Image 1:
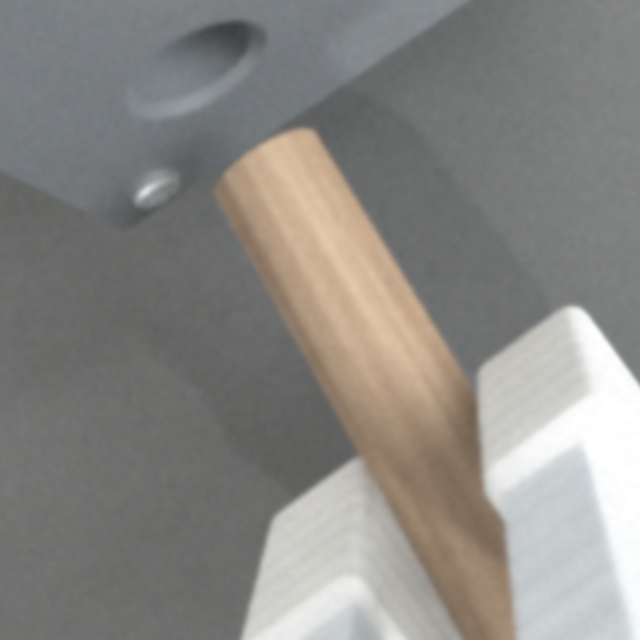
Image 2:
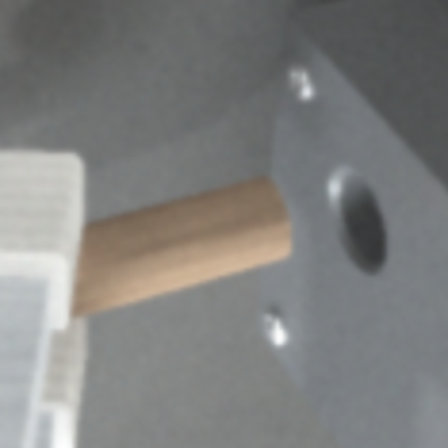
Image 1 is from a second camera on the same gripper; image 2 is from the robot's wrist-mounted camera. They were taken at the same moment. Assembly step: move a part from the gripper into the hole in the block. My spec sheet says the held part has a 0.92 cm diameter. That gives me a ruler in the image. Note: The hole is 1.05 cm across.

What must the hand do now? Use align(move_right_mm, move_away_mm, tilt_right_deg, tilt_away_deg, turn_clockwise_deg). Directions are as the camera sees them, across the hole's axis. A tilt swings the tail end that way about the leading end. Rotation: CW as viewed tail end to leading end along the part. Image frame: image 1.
align(-1.2, -4.6, -2, -4, 0)
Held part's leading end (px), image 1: [265, 164]
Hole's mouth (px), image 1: [197, 70]
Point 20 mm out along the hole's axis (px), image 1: [314, 289]
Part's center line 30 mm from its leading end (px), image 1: [476, 523]
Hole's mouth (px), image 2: [357, 220]
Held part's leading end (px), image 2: [273, 216]
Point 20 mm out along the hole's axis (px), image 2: [196, 275]
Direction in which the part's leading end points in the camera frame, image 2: [0.91, -0.17, 0.38]
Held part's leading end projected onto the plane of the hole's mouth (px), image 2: [334, 196]
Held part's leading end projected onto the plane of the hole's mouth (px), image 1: [223, 85]
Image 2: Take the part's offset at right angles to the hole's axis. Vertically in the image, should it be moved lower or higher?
Lower
